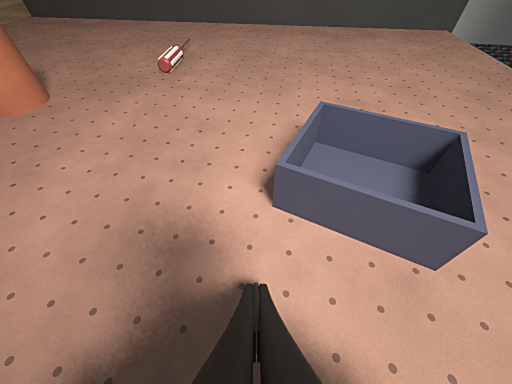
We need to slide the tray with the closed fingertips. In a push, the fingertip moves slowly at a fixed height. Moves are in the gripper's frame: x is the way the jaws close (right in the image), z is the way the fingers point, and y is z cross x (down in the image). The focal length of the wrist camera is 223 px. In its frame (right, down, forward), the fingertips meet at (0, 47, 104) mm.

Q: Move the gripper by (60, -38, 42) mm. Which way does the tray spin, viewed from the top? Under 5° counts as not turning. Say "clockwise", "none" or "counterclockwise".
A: none

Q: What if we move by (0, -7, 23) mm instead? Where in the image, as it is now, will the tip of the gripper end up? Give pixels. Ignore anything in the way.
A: (255, 259)
